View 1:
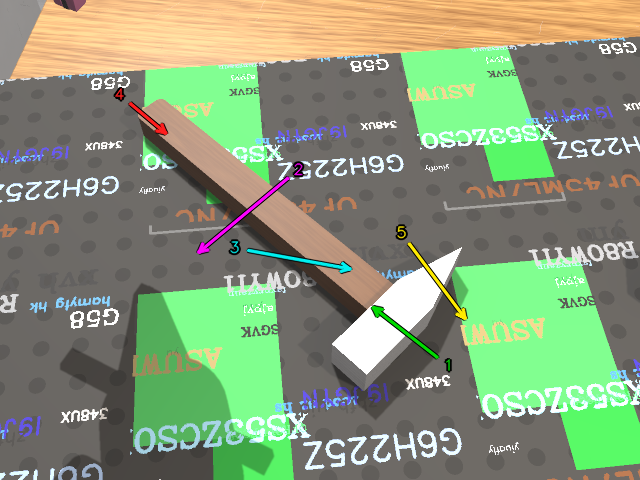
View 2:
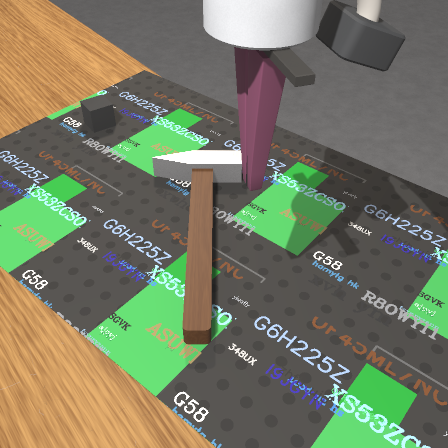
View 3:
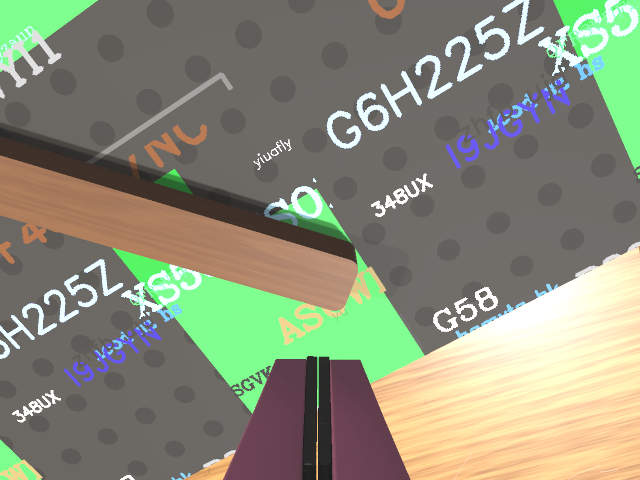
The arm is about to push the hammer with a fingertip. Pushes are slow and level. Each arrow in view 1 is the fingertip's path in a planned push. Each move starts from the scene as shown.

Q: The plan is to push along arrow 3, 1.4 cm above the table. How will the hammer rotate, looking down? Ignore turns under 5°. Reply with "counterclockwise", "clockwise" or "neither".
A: clockwise

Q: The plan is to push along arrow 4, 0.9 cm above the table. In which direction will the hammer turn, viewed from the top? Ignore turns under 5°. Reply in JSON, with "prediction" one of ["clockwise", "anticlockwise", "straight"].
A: {"prediction": "straight"}
